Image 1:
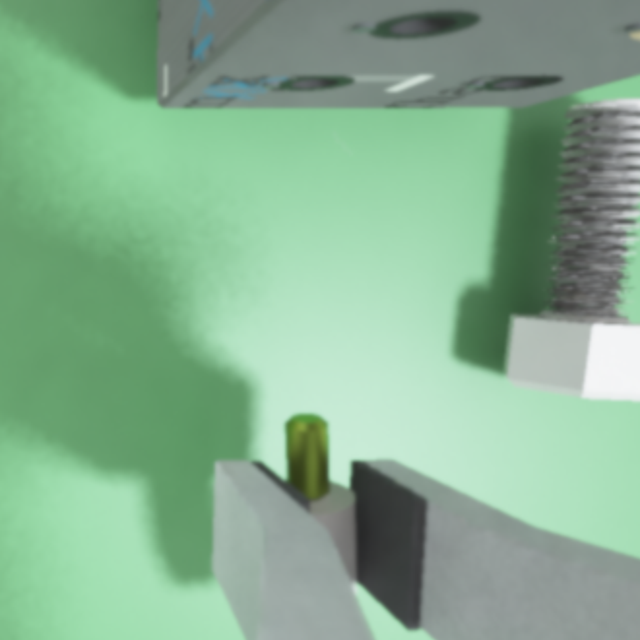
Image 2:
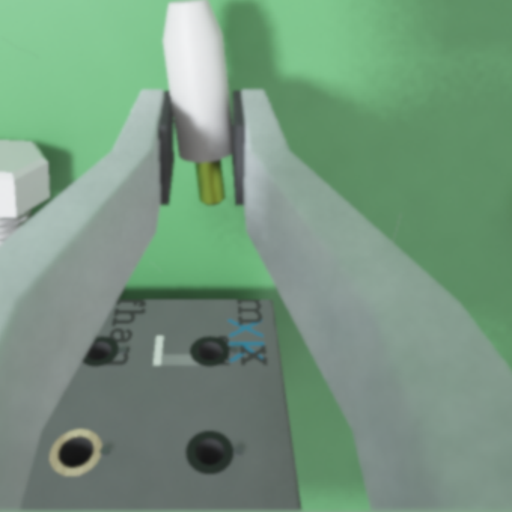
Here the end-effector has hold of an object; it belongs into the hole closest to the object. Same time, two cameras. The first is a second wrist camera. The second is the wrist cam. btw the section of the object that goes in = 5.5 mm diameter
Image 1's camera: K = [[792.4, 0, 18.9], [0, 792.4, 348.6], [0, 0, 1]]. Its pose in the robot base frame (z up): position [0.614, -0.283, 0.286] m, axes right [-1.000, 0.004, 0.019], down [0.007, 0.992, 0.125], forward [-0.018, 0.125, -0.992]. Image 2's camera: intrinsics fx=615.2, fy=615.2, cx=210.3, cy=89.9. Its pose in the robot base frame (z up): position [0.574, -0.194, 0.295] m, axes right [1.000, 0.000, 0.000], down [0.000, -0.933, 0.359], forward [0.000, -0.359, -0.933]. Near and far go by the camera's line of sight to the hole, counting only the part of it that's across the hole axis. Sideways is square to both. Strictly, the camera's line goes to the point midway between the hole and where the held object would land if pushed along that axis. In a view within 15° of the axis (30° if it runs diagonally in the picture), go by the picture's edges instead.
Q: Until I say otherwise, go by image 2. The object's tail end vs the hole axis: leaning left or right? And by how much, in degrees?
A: 6° left
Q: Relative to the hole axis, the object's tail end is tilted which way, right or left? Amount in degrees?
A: 6° left
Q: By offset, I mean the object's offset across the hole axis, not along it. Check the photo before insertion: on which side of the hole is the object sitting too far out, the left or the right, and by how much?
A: The right, 0.6 mm
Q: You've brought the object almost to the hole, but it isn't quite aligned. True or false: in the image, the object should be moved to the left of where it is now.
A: True
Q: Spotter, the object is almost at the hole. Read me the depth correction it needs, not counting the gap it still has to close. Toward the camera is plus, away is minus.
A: -3.3 mm
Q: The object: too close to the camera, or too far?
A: Too close
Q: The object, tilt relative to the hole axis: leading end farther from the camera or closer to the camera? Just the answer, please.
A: closer
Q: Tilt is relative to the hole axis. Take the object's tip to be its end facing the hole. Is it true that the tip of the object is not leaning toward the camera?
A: No
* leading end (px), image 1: (306, 417)
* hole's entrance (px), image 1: (314, 83)
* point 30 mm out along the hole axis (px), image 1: (305, 317)
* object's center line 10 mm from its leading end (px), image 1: (308, 488)
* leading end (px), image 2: (212, 201)
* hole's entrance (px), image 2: (209, 351)
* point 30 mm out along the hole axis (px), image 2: (209, 244)
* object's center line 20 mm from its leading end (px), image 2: (201, 109)
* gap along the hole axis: 42.9 mm
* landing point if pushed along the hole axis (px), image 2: (212, 361)
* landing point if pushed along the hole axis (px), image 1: (320, 77)
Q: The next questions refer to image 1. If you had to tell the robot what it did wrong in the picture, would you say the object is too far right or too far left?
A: I'd say it's too far right.
